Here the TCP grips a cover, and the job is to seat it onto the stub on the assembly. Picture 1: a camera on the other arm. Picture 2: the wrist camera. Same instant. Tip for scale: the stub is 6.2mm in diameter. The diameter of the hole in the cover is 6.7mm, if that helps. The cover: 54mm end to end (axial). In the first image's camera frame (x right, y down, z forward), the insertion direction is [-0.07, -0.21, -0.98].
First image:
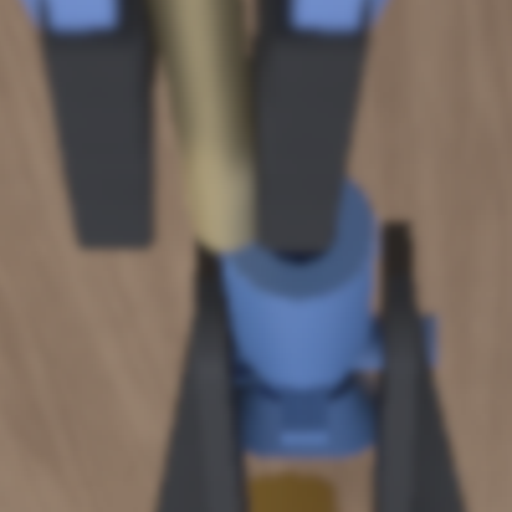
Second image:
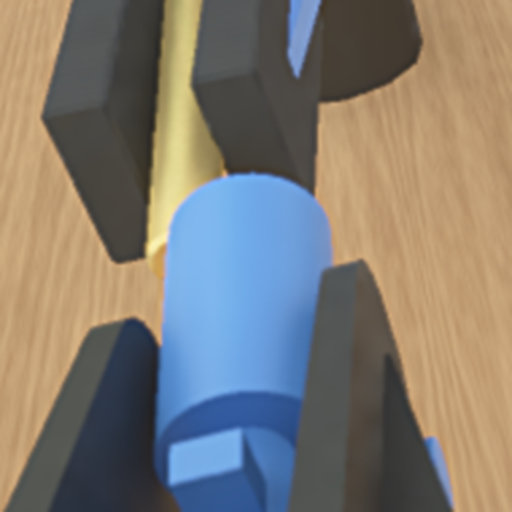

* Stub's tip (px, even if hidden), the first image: [227, 219]
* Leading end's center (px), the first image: [298, 229]
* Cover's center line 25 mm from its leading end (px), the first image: [302, 326]
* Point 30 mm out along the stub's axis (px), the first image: [243, 334]
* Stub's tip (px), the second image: [184, 261]
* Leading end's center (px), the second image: [249, 236]
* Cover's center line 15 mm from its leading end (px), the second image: [250, 367]
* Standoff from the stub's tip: 0.2 mm
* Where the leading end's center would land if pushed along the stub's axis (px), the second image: [249, 234]
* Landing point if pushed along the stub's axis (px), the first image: [298, 228]
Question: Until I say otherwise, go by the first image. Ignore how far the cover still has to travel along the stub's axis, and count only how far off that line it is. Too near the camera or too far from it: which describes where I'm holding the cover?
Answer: Too near the camera.
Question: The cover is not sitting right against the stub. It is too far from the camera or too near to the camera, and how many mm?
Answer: Too near to the camera, by 1.4 mm.
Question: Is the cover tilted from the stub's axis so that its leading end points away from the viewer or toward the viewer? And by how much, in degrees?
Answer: 0°
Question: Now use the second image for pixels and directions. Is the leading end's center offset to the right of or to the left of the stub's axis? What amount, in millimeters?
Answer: 5.3 mm right
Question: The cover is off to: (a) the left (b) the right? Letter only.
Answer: b
